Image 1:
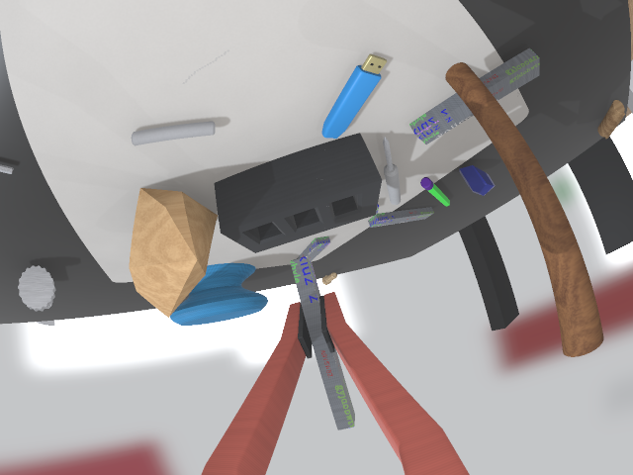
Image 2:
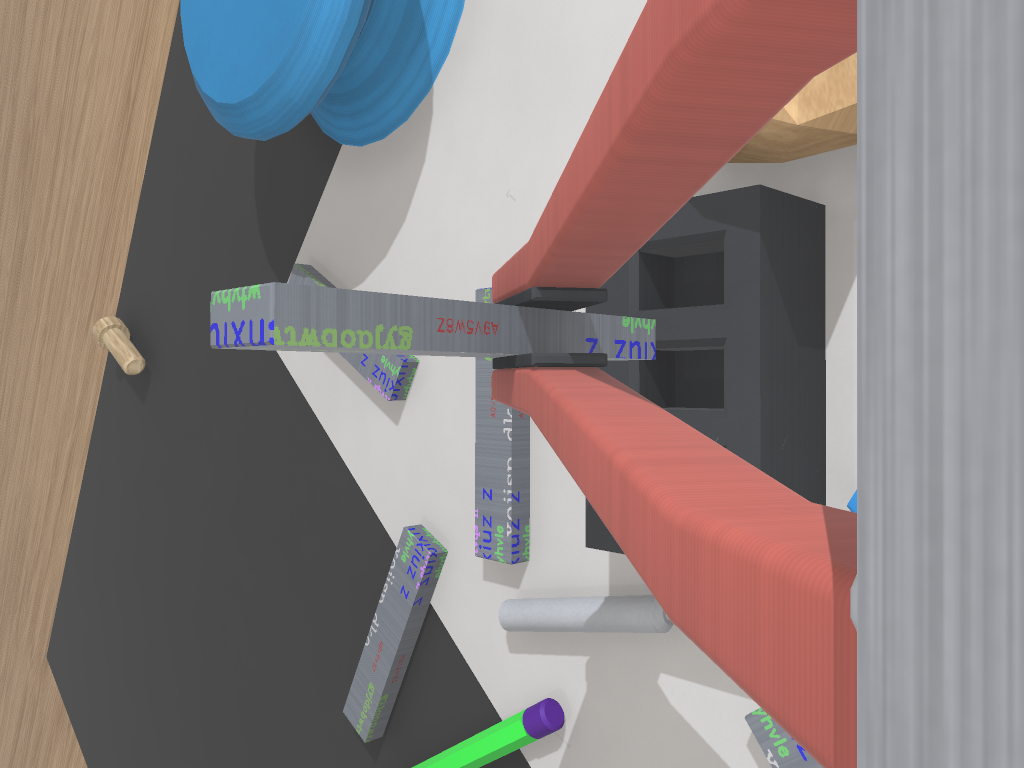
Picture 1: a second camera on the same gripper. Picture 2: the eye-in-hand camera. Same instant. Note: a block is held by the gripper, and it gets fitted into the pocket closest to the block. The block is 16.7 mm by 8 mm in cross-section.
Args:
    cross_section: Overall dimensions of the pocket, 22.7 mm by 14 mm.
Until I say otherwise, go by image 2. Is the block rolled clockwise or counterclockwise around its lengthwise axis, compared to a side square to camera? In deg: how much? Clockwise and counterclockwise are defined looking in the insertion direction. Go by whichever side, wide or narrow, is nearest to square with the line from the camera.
counterclockwise, 5 degrees
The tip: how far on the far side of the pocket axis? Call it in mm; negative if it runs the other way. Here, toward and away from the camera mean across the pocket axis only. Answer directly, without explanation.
-1
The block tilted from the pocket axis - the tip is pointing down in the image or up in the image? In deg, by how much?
0 degrees
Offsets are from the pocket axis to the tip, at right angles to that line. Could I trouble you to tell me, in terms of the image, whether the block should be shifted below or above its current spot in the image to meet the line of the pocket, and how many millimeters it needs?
Below, 8 mm
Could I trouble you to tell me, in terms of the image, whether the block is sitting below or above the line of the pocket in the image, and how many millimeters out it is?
Above, 8 mm
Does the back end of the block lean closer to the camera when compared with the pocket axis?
yes
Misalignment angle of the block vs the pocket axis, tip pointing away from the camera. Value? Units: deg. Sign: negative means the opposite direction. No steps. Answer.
2
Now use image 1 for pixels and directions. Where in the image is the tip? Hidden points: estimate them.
(301, 261)
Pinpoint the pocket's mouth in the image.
(305, 221)
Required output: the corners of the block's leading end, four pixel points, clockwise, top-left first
(290, 260), (305, 256), (310, 262), (298, 266)
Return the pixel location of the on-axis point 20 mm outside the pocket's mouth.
(315, 256)
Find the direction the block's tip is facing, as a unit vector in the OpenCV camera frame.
[-0.26, -0.91, 0.32]
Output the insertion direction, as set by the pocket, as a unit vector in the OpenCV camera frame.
[-0.27, -0.92, 0.30]
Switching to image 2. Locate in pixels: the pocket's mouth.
(675, 378)
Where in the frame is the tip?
(622, 341)
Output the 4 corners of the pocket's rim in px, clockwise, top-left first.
(634, 349), (719, 345), (719, 411), (634, 408)
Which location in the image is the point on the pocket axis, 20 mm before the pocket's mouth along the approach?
(619, 378)
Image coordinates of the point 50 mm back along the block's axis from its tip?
(440, 329)
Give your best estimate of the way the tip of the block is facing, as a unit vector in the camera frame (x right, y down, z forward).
[0.70, 0.00, 0.71]
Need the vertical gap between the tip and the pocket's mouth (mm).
21 mm
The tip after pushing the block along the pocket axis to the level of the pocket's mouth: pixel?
(680, 344)
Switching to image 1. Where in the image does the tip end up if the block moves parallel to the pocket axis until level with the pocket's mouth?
(291, 224)
